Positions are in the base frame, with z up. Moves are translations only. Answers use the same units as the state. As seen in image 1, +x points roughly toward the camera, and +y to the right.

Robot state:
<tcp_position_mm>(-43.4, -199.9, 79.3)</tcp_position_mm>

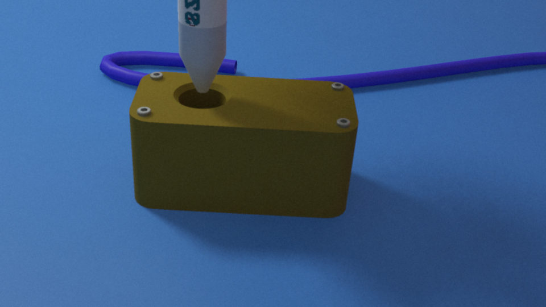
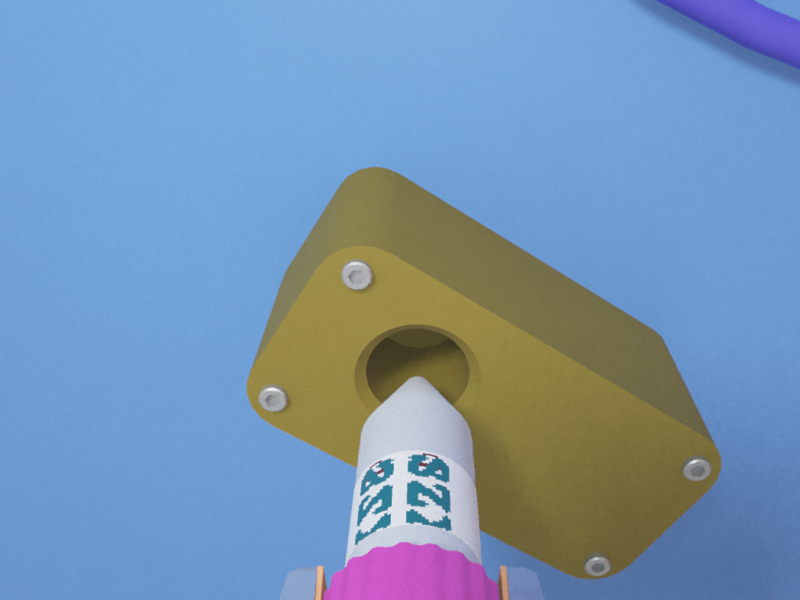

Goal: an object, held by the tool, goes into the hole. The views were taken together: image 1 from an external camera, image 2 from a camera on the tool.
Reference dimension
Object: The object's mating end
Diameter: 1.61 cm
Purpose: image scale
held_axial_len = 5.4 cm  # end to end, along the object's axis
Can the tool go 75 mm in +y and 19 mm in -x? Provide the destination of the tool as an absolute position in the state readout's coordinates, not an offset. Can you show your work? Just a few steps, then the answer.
Now at (-43.4, -199.9, 79.3)
Move by (-19.0, 75.0, 0.0)
x: -43.4 - 19.0 = -62.4
y: -199.9 + 75.0 = -124.9
z: 79.3 + 0.0 = 79.3
So: (-62.4, -124.9, 79.3)
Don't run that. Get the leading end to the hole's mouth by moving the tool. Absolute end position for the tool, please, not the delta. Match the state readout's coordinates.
(-43.6, -200.0, 77.4)
